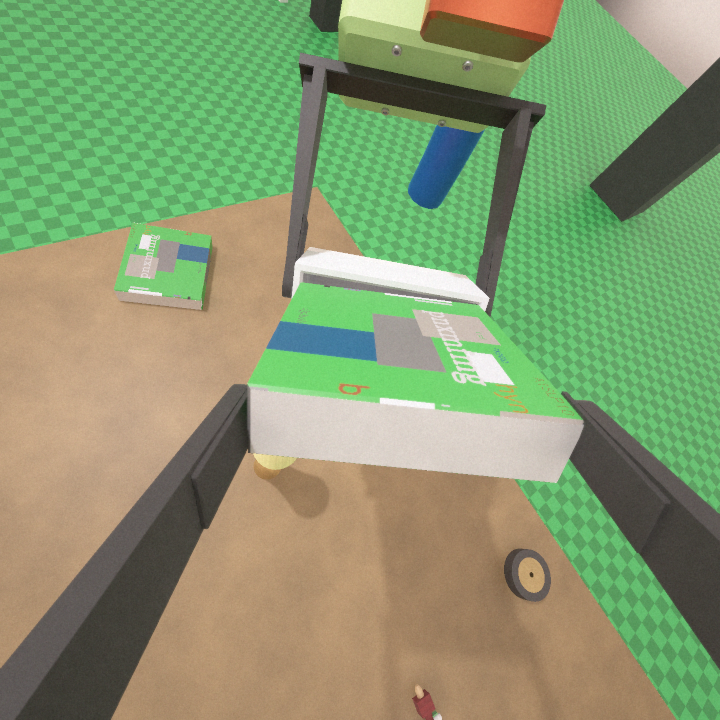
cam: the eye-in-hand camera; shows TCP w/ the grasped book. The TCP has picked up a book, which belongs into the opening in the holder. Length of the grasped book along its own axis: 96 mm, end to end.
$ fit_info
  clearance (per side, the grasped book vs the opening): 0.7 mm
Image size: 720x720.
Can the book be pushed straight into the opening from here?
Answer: Not yet. Turn the book 2 deg clockwise, as seen from its rear end. Then push it straight in.
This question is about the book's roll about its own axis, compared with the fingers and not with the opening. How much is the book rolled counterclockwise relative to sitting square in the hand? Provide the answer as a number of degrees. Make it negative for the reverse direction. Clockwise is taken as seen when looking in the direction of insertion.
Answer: -6
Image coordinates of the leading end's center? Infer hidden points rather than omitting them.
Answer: (387, 314)
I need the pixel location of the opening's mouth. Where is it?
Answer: (387, 311)
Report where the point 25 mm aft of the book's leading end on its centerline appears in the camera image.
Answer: (391, 334)
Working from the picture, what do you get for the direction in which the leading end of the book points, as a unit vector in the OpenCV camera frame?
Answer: [-0.01, -0.45, 0.89]
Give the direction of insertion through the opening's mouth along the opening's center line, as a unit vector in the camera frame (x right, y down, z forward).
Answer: [0.02, -0.43, 0.90]
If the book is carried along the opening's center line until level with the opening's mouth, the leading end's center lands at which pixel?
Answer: (386, 312)
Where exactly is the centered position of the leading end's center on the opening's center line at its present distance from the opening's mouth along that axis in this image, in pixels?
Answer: (387, 314)
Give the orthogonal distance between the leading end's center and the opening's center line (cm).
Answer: 0.0
